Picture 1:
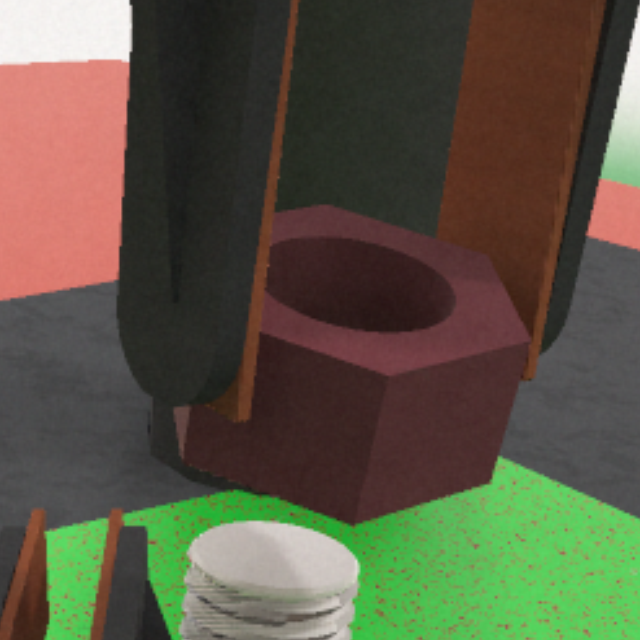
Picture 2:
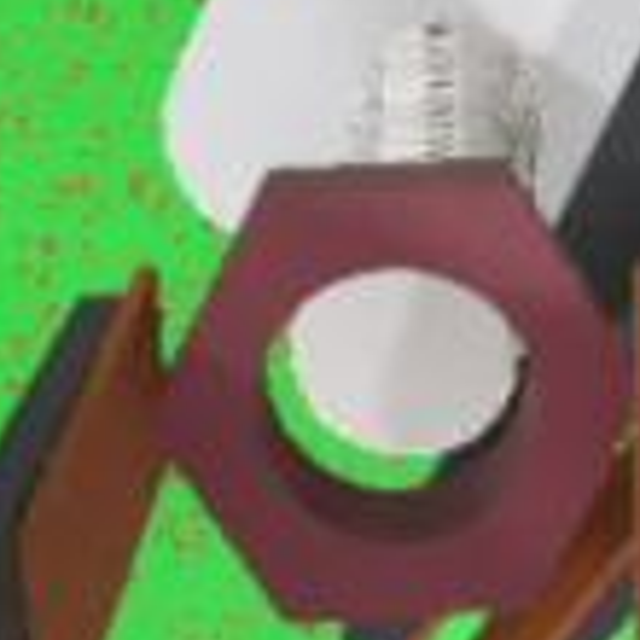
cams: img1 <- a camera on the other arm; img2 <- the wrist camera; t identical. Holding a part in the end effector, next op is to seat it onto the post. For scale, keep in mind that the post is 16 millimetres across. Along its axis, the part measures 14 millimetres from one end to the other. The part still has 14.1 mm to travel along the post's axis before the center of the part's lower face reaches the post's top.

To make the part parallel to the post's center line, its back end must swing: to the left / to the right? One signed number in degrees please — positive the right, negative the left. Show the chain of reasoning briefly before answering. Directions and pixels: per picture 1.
Leading end at [323, 427]
10 mm back along its center line: [346, 322]
If it were straight, that would be at [339, 312]
The difference has a component of 7.7 px to the right
At about 12.31 px/mm, that's 7.7 / 12.31 = 0.6 mm
Its back end leans asin(0.6 / 10) = 3° that way, so its leading end points to the left
So: -3

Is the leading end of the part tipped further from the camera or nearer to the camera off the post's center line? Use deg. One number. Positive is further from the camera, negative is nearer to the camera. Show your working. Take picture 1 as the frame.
If it were straight, the part would be seen about 71° from end-on
It's seen about 60° from end-on
Its back end leans 71 - 60 = 11° nearer to the camera, so its leading end points further from the camera
So: 11

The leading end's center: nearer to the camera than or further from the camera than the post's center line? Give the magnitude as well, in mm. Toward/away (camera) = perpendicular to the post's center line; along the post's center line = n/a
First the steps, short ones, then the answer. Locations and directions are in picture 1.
Picture 1: leading end at [323, 427], post at [275, 553]
Picture 2: leading end at [398, 362], post at [403, 354]
Let g be the gap along the axis, d the offset away from picture 1's camera, and s the offset to the right in picture 1
s ≈ 2.7 mm
In picture 1 it looks 11.1 mm out along the axis: 0.92 g + 0.4 d = 11.1
In picture 2 it looks 0.6 mm out along the axis: 0.38 g + 0.81 d - 0.45 s = 0.6
Solving: g = 13.9 mm, d = -4.3 mm
So: Nearer, 4.3 mm
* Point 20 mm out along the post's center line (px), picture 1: [302, 340]
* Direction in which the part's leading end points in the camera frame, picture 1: [-0.15, 0.81, 0.58]
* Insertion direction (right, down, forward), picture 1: [-0.10, 0.91, 0.41]
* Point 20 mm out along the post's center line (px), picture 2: [380, 475]
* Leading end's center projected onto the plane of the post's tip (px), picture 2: [413, 283]
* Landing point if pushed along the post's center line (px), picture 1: [303, 577]

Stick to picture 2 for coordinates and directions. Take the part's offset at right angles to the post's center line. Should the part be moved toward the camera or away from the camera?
away from the camera

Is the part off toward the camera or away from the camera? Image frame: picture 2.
toward the camera
